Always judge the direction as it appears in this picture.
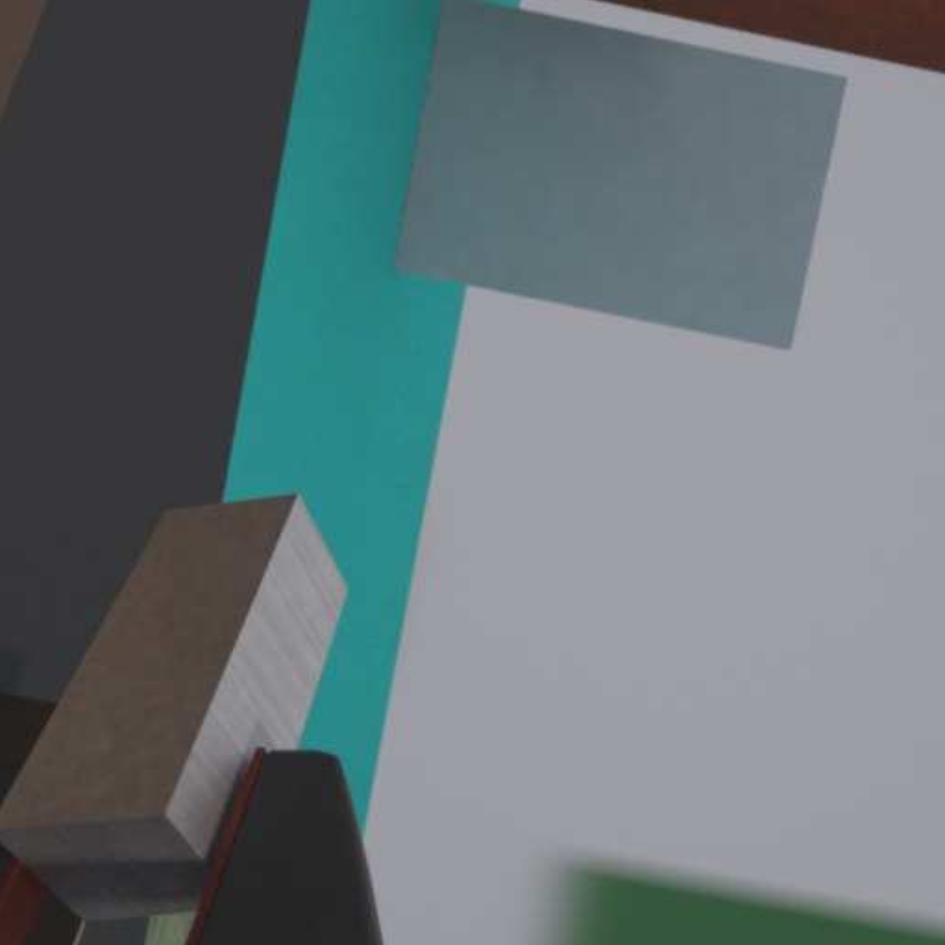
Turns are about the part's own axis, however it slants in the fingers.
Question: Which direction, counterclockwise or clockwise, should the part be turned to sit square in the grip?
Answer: clockwise
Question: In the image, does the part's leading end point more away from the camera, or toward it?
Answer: away
